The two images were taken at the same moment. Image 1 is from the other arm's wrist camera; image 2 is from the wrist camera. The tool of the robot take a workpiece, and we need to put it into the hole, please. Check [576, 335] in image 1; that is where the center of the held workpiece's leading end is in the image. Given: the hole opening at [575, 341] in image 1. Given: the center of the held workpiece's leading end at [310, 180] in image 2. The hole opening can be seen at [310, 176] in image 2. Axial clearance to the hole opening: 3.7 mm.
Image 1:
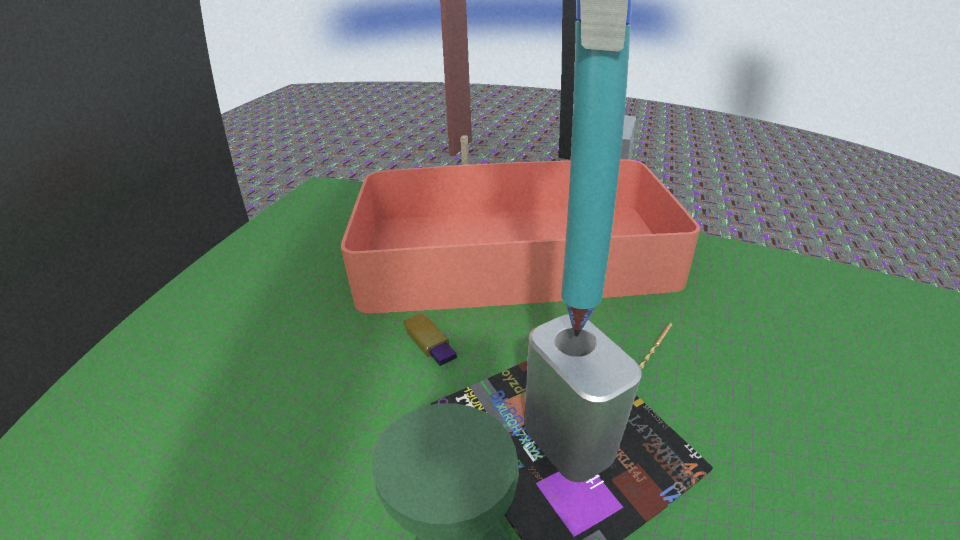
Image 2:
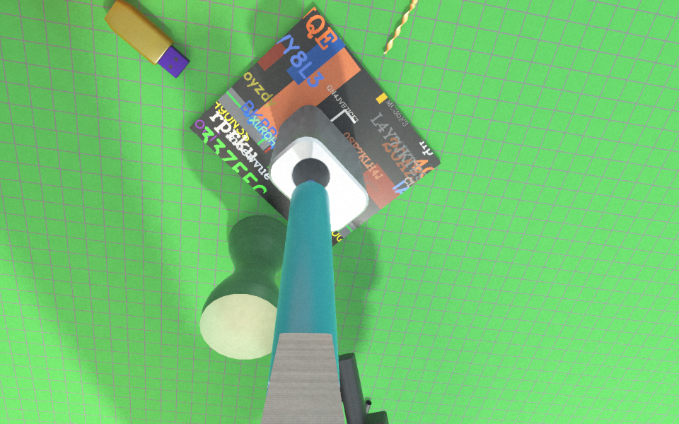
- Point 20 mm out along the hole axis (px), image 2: [310, 193]
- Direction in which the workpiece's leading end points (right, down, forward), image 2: [-0.04, -0.45, 0.89]

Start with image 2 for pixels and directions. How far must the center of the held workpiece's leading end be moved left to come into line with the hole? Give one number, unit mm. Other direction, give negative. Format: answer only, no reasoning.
0.1
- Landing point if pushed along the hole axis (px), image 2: [310, 177]
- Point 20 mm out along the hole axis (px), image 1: [580, 304]
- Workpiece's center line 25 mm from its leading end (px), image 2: [310, 203]
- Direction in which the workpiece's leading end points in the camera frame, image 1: [0.03, 0.82, 0.58]
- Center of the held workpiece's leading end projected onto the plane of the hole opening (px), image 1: [575, 341]

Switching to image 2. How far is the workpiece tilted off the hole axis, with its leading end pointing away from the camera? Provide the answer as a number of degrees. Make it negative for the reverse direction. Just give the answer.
0
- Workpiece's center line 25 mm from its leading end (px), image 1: [582, 287]

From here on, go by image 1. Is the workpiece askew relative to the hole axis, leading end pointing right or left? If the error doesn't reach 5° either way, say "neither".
neither
